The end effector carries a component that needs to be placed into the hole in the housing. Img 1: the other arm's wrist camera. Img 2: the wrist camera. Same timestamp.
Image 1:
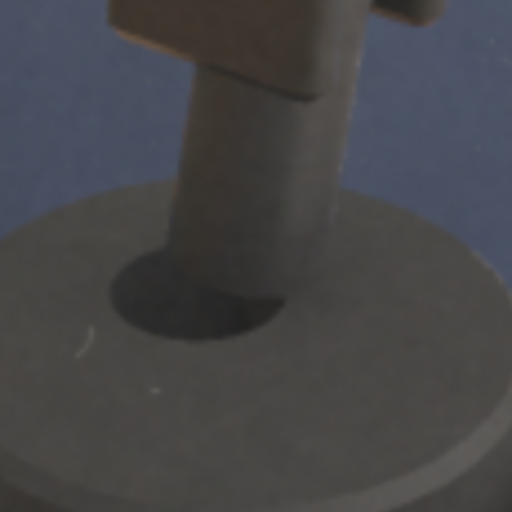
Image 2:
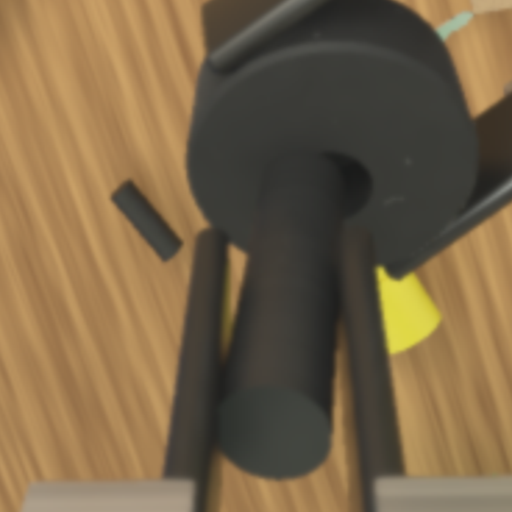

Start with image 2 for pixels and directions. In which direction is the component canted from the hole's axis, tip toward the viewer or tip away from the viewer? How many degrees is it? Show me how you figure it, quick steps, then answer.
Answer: If it were straight, the component would be seen about 43° from end-on
It's seen about 37° from end-on
Its back end leans 43 - 37 = 6° toward the viewer, so its tip points away from the viewer
=> Away, 6°
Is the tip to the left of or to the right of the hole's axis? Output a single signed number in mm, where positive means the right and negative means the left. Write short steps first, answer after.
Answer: Tip at x=303, y=186, hole at x=328, y=187
Gap along the axis ≈ 1.7 mm
Pushed straight in, it lands at x=302, y=179
Its miss has a component of 24.8 px to the left
Scale that way ≈ 6.32 px/mm
Offset = 24.8 / 6.32 = 3.9 mm
=> -3.9
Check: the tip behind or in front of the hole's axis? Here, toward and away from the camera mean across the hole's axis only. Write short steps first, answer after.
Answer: Image 2: tip at x=303, y=186, hole at x=328, y=187
Image 1: tip at x=245, y=254, hole at x=198, y=289
Let g be the gap along the axis, d the offset away from image 2's camera, and s the offset to the right in image 2
s ≈ -3.9 mm
In image 2 it looks -0.4 mm out along the axis: 0.69 g + 0.72 d + 0.01 s = -0.4
In image 1 it looks 3.8 mm across the axis (right is positive): -0.84 d - 0.54 s = 3.8
Solving: g = 1.6 mm, d = -2.0 mm
=> In front
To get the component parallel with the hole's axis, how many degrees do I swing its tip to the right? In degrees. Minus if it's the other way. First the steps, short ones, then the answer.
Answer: Tip at x=303, y=186
30 mm back along its center line: x=283, y=347
If it were straight, that would be at x=309, y=368
The difference has a component of 24.7 px to the left
At about 8.23 px/mm, that's 24.7 / 8.23 = 3.0 mm
Its back end leans asin(3.0 / 30) = 6° that way, so its tip points to the right
=> -6
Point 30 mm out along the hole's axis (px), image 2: x=340, y=365
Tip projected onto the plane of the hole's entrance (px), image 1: x=245, y=273
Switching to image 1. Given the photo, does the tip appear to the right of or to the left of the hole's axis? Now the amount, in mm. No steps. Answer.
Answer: Right, 3.7 mm
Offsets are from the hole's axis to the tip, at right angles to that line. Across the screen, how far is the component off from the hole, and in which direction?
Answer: 3.7 mm to the right
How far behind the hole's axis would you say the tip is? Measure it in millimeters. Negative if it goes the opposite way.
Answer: 2.3
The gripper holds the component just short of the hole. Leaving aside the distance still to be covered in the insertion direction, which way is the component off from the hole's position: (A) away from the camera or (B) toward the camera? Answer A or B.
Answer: A
